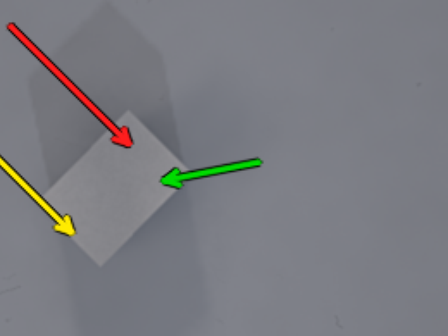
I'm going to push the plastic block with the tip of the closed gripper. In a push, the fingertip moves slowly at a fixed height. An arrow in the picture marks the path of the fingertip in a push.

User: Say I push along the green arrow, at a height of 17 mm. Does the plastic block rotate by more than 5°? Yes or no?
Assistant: No
